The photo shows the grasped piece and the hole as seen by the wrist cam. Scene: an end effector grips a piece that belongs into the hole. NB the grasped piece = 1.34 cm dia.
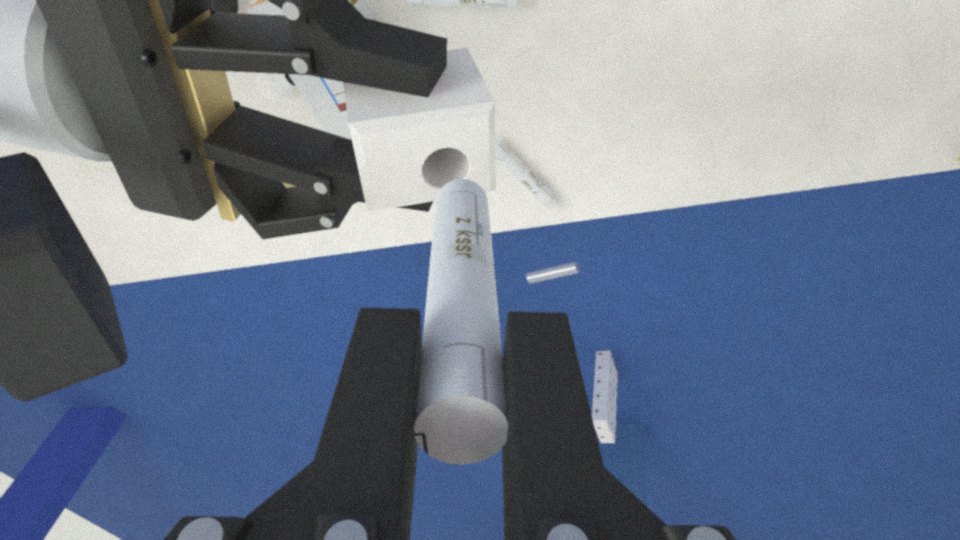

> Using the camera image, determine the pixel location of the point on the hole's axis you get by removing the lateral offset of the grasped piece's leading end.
(462, 217)
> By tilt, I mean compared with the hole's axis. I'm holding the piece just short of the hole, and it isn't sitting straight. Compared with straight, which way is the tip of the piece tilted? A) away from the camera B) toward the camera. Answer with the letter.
A
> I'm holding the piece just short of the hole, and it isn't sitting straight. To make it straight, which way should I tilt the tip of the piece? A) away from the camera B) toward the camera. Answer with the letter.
B
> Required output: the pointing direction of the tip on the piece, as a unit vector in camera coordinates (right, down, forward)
[-0.03, -0.51, 0.86]
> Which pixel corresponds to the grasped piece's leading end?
(462, 203)
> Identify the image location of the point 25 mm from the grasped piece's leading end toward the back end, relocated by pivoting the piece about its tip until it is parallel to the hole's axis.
(484, 269)
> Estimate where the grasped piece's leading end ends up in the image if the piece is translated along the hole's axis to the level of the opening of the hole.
(445, 155)
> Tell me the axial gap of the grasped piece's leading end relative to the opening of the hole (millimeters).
23
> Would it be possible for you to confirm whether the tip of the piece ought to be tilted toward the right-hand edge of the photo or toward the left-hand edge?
It ought to be tilted toward the left-hand edge.
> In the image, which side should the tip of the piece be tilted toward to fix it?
Left
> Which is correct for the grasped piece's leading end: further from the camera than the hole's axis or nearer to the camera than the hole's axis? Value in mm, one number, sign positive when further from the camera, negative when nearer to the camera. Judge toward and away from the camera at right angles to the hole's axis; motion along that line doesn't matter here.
-5
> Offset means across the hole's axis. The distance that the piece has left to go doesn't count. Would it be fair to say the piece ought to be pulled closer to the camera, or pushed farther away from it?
pushed
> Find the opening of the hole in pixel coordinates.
(446, 169)
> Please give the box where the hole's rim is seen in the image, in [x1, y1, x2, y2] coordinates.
[422, 148, 469, 188]
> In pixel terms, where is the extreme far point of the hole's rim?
(452, 187)
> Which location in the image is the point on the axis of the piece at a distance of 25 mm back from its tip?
(461, 250)
